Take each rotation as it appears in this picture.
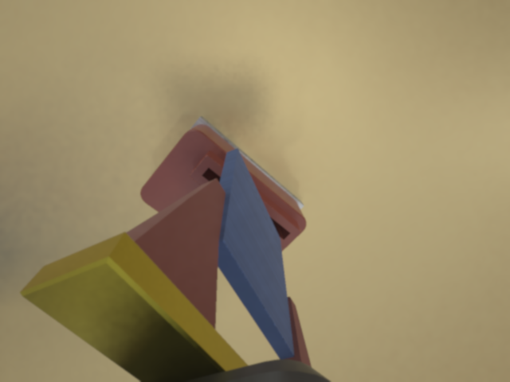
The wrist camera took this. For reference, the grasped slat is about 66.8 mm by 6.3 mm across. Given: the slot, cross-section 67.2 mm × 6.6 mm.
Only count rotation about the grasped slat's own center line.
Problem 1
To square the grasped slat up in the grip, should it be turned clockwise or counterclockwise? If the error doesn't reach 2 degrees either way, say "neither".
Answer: counterclockwise

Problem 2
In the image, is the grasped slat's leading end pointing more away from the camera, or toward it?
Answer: away
